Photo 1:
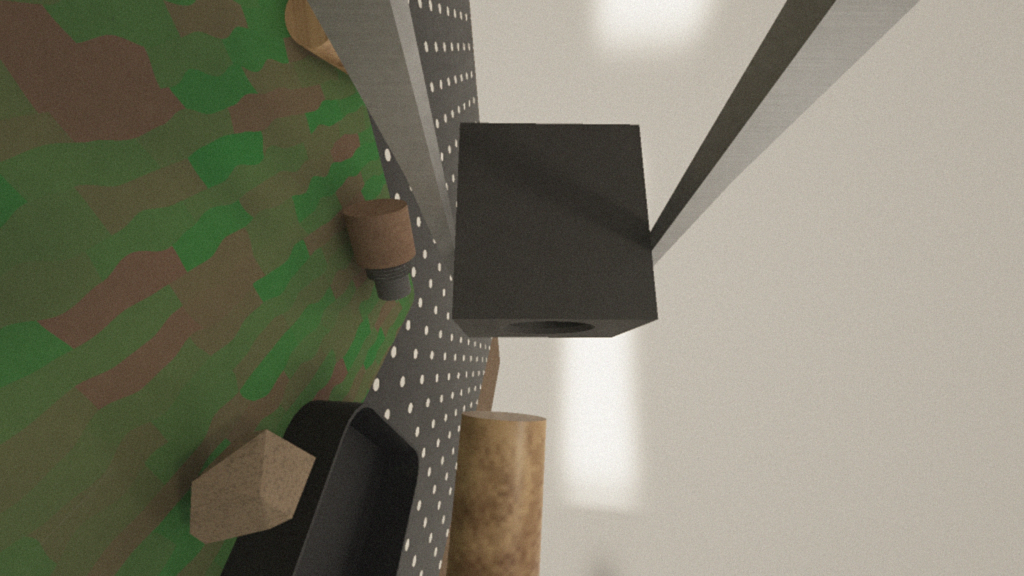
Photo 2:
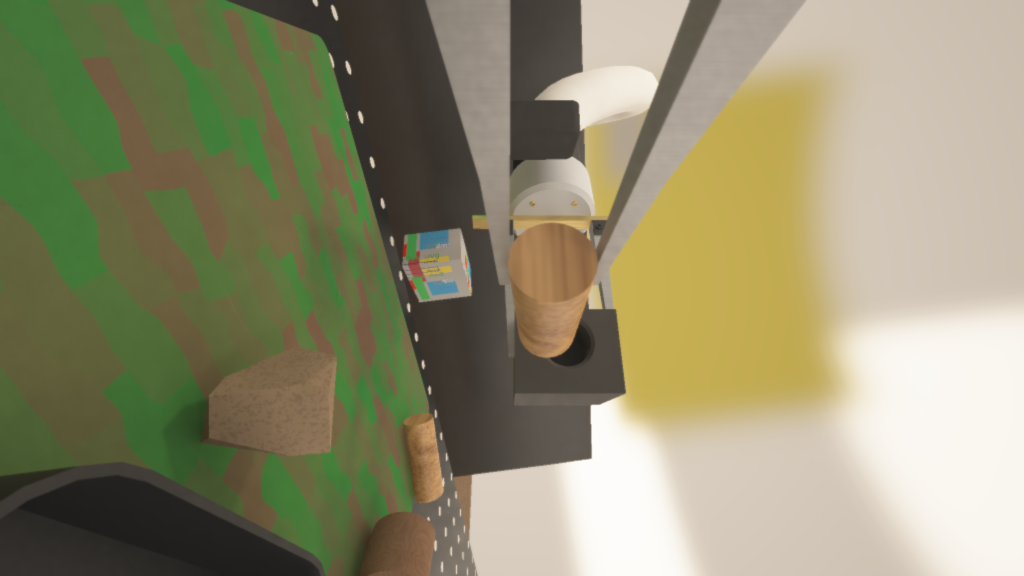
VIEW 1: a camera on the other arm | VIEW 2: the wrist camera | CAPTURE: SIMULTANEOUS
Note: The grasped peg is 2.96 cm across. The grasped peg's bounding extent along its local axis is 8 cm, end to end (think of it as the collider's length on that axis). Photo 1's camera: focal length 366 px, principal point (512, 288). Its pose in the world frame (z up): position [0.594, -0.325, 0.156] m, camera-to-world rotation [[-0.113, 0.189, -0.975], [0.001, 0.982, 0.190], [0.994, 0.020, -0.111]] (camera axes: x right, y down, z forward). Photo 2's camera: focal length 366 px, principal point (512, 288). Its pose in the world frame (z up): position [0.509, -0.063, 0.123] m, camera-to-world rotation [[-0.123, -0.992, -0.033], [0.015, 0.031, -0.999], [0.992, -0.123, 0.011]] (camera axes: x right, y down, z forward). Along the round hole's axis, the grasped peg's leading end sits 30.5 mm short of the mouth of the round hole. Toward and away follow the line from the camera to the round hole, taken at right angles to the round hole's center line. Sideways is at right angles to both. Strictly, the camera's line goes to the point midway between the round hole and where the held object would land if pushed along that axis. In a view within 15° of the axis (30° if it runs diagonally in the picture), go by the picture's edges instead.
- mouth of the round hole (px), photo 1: (547, 328)
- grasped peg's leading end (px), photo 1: (504, 415)
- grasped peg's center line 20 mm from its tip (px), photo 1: (499, 478)
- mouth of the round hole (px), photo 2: (567, 341)
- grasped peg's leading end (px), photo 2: (546, 329)
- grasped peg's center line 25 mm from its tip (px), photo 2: (547, 314)
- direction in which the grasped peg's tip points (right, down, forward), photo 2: [0.06, 0.39, 0.92]
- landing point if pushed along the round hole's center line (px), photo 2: (541, 344)
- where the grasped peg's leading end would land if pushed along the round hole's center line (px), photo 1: (504, 328)
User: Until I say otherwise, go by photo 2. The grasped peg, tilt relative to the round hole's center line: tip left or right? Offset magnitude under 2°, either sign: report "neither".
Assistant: right
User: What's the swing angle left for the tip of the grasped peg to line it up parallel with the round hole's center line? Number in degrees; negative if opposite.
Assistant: 3
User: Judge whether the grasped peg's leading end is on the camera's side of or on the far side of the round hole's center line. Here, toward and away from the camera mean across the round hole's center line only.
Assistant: camera's side
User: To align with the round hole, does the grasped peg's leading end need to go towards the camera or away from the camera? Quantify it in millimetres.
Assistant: 8.5 mm away
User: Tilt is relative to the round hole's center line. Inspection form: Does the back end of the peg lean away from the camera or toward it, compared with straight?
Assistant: The back end leans 2° toward the camera.
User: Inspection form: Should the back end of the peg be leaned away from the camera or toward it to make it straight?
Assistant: The back end should be leaned 2° away from the camera.
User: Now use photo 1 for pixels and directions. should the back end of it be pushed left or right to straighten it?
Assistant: right
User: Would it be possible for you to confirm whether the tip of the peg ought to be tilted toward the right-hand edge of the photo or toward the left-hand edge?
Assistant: It ought to be tilted toward the left-hand edge.
